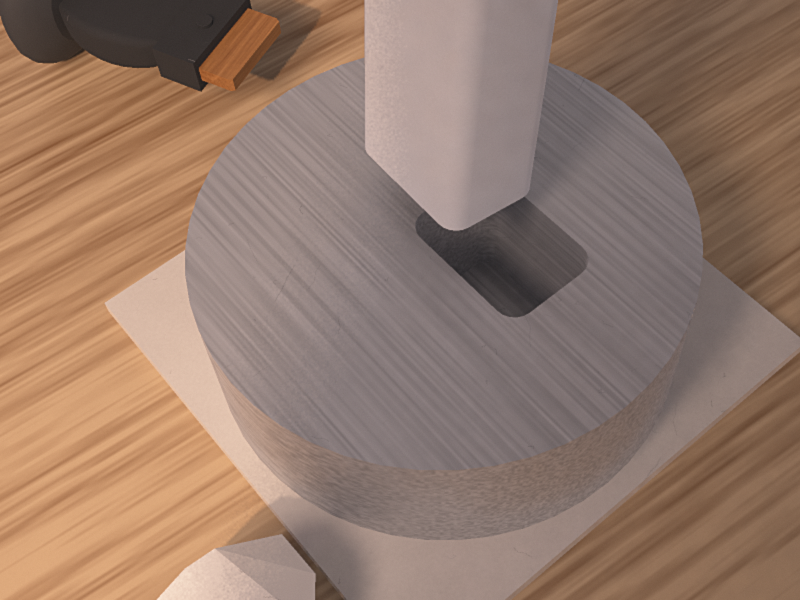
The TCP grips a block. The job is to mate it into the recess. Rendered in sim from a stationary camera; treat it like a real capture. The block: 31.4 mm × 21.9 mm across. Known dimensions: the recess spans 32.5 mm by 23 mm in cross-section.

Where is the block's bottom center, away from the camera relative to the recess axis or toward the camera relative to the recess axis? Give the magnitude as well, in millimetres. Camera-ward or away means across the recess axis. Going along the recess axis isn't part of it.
12.3 mm away

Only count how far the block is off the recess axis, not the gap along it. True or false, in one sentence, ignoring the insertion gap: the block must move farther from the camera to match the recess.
False, it must not move farther from the camera.

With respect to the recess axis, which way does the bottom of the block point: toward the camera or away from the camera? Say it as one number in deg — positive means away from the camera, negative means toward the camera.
-7

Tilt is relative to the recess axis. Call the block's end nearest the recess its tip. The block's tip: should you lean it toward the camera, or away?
away

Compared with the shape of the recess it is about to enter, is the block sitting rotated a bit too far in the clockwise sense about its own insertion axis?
Yes

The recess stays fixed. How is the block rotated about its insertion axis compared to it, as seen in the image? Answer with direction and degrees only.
clockwise 3 degrees

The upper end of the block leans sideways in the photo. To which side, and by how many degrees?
Right, 4°

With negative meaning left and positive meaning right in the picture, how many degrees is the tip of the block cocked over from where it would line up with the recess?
-4°
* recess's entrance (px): [500, 242]
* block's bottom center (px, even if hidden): [446, 169]
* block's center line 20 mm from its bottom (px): [451, 94]
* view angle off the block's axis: 45°
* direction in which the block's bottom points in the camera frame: [-0.02, 0.63, 0.78]
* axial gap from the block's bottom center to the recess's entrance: 8.3 mm
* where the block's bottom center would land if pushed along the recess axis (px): [446, 194]
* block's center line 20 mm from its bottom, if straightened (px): [443, 102]
